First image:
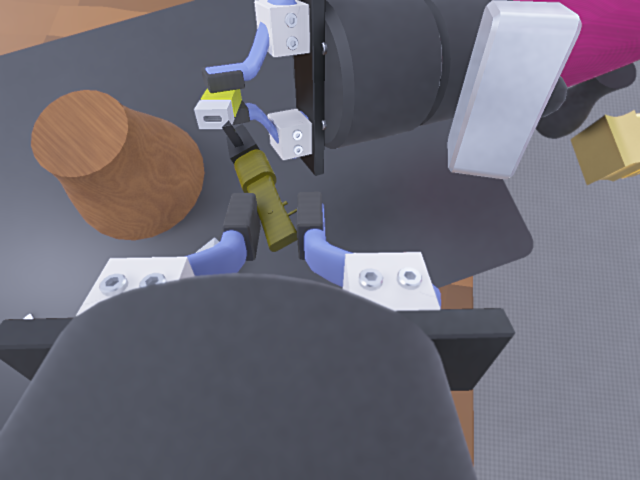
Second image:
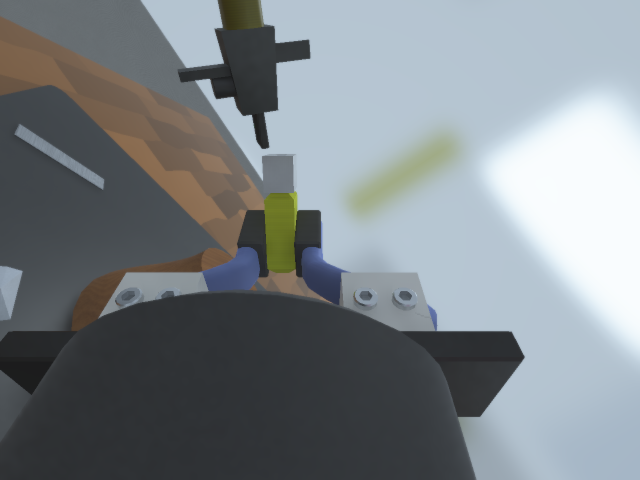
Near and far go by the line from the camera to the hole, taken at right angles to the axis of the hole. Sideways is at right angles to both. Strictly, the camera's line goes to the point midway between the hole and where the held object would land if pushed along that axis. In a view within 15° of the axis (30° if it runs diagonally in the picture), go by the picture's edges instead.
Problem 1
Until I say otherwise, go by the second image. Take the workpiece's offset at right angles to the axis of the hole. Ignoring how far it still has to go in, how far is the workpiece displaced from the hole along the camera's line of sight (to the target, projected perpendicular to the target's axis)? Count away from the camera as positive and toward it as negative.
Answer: -8.7 mm

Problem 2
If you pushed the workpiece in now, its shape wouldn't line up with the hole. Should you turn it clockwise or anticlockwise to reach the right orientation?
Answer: Turn it clockwise.

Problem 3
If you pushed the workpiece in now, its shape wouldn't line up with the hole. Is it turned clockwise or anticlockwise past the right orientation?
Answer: It's turned anticlockwise past it.

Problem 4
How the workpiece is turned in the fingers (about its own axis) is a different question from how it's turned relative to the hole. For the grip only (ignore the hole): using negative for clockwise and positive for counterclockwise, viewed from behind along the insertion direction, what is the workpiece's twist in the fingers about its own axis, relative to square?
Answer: 20°

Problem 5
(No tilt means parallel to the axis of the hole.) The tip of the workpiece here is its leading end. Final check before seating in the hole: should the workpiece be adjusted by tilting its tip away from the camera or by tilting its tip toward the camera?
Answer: It should be adjusted by tilting its tip 19° toward the camera.

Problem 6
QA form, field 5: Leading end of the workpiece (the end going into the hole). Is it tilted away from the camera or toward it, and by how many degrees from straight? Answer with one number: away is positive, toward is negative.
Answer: 19°

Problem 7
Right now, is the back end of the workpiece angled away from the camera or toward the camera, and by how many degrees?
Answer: Toward the camera, 19 degrees

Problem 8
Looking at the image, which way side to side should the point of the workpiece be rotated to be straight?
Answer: Left

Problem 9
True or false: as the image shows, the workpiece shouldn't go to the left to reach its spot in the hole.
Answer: True
